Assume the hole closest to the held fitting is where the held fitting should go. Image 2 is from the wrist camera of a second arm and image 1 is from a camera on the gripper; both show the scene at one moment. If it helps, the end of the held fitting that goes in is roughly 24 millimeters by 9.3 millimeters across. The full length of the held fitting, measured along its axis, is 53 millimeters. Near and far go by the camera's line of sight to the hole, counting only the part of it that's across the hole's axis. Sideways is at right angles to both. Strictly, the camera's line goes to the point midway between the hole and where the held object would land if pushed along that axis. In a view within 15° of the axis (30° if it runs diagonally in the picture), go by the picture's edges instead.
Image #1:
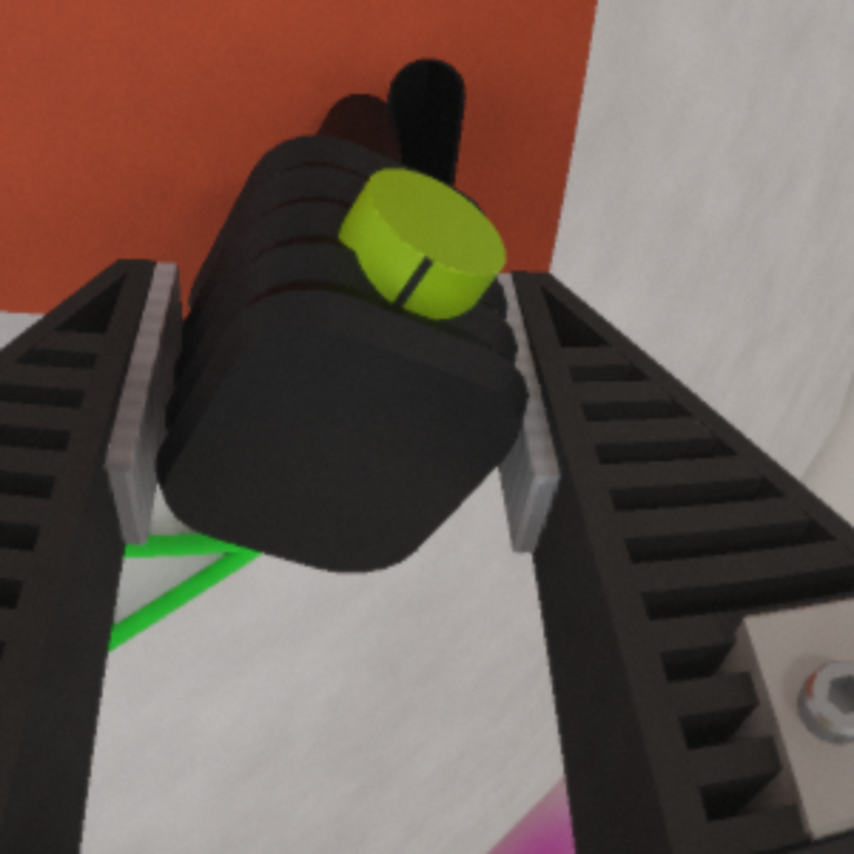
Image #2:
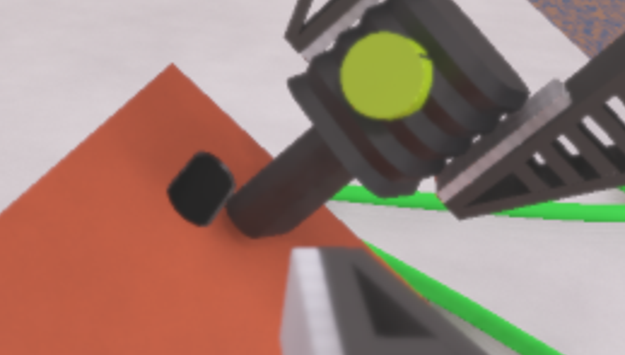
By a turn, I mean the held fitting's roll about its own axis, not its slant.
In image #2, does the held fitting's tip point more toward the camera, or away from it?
Away
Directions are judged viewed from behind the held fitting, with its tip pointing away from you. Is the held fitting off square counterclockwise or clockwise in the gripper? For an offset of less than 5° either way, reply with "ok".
Clockwise
